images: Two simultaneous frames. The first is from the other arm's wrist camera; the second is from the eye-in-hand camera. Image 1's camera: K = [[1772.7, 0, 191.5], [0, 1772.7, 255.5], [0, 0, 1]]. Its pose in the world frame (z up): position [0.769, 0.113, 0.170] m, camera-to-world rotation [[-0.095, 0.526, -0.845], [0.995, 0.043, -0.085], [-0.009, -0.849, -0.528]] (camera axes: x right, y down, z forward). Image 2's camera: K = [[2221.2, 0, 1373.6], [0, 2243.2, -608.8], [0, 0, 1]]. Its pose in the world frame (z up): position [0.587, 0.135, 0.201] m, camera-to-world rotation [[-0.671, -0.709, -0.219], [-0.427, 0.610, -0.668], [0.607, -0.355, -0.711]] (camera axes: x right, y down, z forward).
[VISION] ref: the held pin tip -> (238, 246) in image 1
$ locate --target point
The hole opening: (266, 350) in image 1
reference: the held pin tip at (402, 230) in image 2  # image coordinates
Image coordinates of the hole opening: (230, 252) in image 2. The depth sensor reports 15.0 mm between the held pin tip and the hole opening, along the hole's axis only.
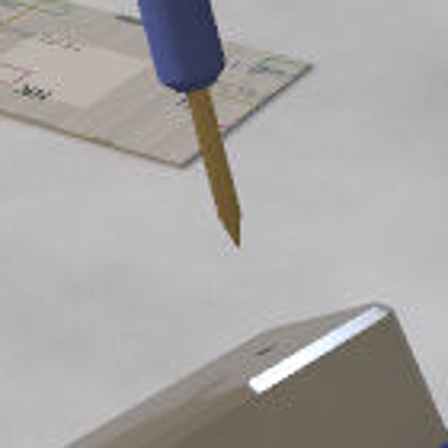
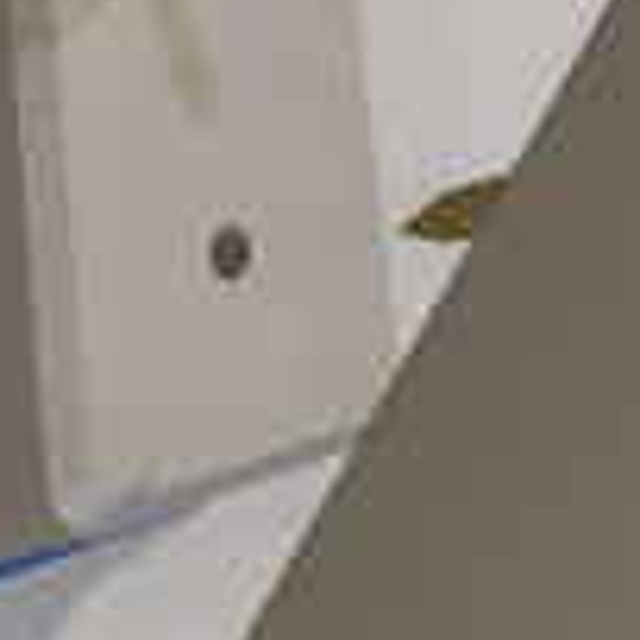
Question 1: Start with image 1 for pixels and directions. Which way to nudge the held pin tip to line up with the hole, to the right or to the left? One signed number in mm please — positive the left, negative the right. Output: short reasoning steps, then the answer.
Tip at (238, 246), hole at (266, 350)
Gap along the axis ≈ 15.0 mm
Pushed straight in, it lands at (281, 344)
Its miss has a component of 16.5 px to the right
Scale that way ≈ 7.14 px/mm
Offset = 16.5 / 7.14 = 2.3 mm
Answer: 2.3

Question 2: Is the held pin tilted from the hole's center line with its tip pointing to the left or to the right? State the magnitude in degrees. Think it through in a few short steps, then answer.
Tip at (238, 246)
30 mm back along its center line: (184, 40)
If it were straight, that would be at (149, 48)
The difference has a component of 34.3 px to the right
At about 7.36 px/mm, that's 34.3 / 7.36 = 4.7 mm
Its back end leans asin(4.7 / 30) = 9° that way, so its tip points to the left
Answer: 9° left

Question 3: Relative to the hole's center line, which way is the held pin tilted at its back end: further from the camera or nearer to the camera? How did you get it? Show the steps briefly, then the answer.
If it were straight, the held pin would be seen about 85° from end-on
It's seen about 72° from end-on
Its back end leans 85 - 72 = 13° nearer to the camera, so its tip points further from the camera
Answer: nearer
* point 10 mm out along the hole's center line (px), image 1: (237, 285)
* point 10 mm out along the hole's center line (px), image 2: (355, 219)
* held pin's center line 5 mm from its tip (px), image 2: (451, 216)
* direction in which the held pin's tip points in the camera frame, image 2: [-0.82, 0.35, 0.45]
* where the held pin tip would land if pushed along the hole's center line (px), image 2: (211, 280)

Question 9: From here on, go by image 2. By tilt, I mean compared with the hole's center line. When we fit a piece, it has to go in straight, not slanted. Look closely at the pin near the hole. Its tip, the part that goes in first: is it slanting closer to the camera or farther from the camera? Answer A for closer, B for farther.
B

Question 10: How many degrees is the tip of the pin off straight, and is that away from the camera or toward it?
15°, away from the camera
